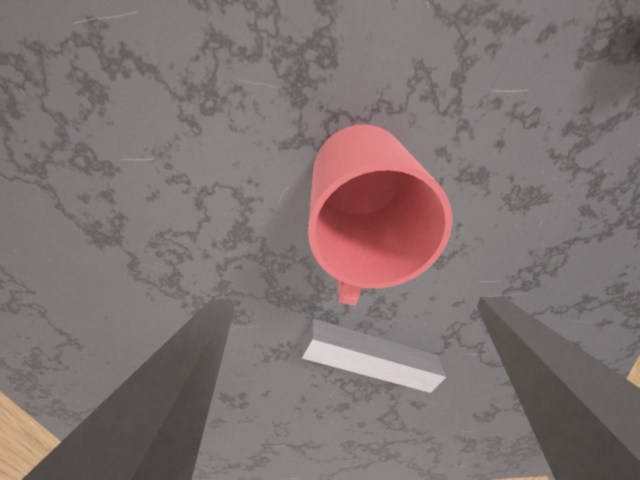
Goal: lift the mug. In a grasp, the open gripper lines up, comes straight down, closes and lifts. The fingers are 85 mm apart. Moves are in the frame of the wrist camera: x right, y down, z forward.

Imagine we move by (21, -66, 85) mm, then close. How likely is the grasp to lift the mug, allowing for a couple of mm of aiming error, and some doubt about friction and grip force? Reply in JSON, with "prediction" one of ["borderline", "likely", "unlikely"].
{"prediction": "borderline"}
